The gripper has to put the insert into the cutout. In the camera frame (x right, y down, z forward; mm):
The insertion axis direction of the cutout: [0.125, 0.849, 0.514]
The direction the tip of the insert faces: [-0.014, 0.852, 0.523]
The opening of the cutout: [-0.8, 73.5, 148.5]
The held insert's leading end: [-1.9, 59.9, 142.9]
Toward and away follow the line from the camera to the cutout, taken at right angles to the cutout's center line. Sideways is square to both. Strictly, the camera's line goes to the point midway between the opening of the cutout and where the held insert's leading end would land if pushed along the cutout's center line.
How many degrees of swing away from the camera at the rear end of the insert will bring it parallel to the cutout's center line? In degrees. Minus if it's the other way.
1.9

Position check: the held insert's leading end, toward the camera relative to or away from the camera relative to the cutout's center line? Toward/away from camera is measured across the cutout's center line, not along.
away

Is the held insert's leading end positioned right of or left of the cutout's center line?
right

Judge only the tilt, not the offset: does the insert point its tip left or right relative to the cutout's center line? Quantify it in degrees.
left, 7.7 degrees
